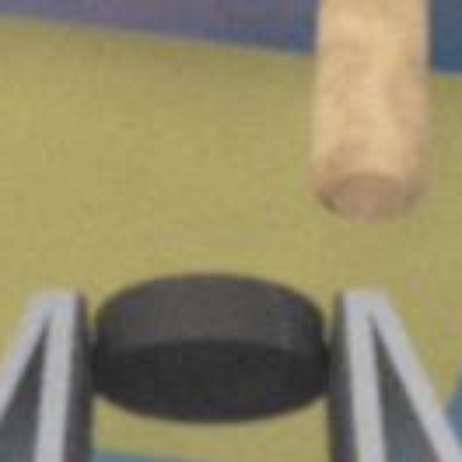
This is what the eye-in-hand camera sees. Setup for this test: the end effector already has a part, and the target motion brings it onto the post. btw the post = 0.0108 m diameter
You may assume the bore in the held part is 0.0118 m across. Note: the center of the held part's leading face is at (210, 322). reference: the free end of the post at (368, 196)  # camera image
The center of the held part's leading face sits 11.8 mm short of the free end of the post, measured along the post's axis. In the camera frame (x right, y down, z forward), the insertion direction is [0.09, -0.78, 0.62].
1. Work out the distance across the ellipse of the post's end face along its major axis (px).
77 px

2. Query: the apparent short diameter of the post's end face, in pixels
51 px

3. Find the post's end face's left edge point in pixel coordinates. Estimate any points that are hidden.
(330, 194)

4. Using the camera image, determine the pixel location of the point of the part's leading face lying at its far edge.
(211, 365)

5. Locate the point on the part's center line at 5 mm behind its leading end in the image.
(209, 375)

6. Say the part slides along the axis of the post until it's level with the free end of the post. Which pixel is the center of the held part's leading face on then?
(222, 221)

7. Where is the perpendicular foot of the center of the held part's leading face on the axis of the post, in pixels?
(365, 300)

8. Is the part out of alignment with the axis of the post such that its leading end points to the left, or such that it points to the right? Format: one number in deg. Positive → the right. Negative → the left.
-5

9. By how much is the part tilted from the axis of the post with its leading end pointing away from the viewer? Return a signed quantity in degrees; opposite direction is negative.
-13

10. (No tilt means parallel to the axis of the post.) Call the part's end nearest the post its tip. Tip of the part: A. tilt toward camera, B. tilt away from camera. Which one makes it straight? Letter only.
B

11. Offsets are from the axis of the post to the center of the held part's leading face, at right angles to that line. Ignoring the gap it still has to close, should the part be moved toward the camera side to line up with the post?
Yes

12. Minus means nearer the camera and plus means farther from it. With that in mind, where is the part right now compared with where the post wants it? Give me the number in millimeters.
+4.7 mm
